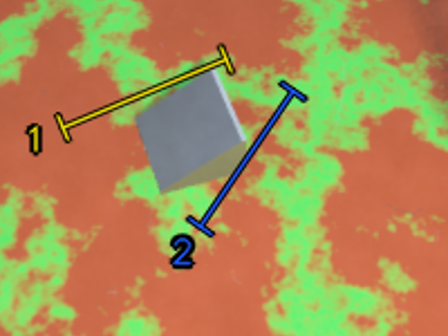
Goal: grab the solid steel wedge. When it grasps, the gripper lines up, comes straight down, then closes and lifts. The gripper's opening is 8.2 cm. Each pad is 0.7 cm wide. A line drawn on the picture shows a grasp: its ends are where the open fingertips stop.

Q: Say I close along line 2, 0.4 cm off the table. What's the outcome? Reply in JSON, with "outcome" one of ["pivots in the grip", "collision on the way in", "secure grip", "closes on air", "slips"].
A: {"outcome": "slips"}
